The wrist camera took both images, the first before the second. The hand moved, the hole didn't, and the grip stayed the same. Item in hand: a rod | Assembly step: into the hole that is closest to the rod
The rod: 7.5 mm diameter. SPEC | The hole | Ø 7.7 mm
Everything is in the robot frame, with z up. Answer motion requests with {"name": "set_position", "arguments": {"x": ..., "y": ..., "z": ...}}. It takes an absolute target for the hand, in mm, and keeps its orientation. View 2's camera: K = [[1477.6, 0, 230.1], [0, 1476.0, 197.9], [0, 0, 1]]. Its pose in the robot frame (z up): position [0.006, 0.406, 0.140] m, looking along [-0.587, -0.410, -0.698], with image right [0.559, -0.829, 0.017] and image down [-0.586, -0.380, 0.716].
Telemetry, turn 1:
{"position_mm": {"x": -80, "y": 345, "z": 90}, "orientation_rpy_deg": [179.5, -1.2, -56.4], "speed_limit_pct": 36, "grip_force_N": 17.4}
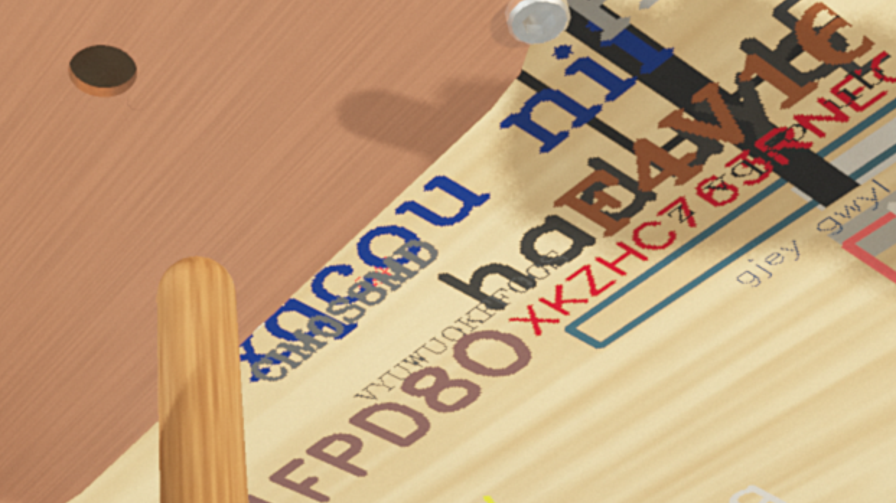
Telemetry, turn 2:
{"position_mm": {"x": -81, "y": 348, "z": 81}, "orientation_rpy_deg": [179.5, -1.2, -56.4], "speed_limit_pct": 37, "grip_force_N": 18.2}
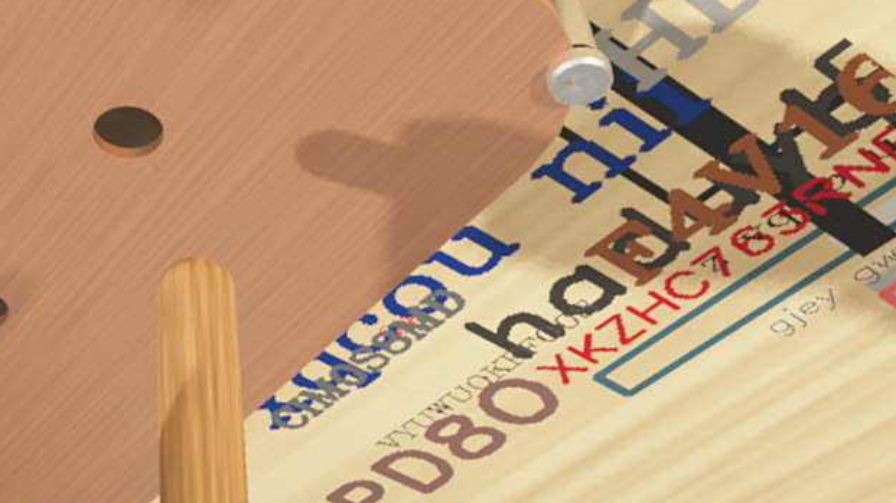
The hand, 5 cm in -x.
{"name": "set_position", "arguments": {"x": -131, "y": 348, "z": 81}}
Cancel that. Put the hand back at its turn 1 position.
{"name": "set_position", "arguments": {"x": -80, "y": 345, "z": 90}}
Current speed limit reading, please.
37%
